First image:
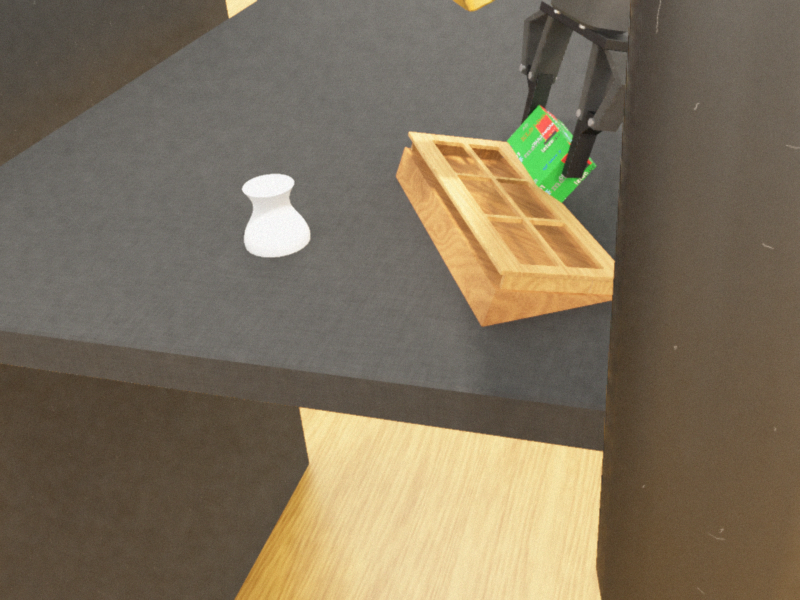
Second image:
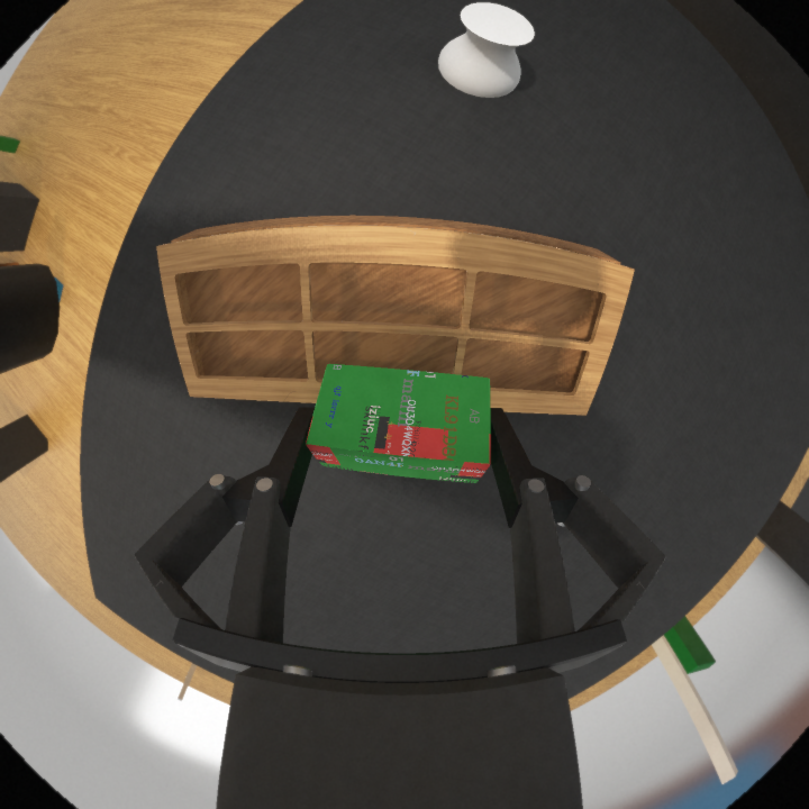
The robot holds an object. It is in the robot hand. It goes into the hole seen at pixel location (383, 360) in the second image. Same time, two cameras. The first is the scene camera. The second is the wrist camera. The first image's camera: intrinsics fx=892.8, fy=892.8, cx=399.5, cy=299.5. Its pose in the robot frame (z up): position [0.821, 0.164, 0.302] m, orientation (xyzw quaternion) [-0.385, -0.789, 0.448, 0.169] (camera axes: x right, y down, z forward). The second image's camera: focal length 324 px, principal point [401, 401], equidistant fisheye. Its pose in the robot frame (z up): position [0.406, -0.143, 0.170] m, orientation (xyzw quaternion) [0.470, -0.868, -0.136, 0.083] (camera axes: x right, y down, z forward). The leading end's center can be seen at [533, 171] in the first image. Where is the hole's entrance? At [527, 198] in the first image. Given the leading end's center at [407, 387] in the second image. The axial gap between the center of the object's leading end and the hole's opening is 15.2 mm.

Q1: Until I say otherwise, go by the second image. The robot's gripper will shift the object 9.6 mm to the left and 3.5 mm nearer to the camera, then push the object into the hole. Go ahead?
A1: Not yet. Swing the object's tail end 6° to the right and 28° nearer to the camera, pivoting on its leading end. Roll it 3° clockwise, as seen from its tail end. Then make that move, and slide it straight in.
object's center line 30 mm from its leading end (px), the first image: [565, 136]
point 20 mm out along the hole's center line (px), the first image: [535, 169]
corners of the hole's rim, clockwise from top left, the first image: [495, 178], [528, 181], [562, 220], [526, 217]
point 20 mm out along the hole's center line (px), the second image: [381, 385]
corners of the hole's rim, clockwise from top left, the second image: [311, 330], [459, 337], [451, 388], [315, 382]
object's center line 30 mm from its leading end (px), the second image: [397, 463]
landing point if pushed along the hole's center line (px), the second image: [406, 368]
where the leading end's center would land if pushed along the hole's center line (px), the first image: [527, 192]
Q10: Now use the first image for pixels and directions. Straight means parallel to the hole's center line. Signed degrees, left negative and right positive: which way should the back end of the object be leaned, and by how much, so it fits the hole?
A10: -27°
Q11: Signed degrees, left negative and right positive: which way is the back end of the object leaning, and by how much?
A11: +27°
